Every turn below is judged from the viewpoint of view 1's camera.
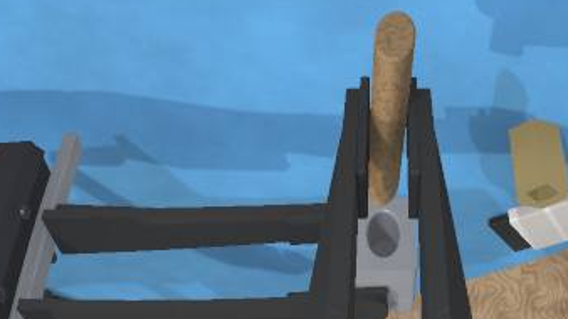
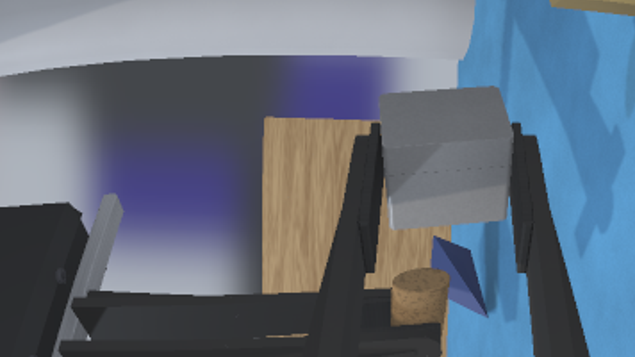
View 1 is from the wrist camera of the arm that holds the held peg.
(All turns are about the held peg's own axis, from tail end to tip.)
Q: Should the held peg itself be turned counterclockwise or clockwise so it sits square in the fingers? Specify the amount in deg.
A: counterclockwise, 7 deg
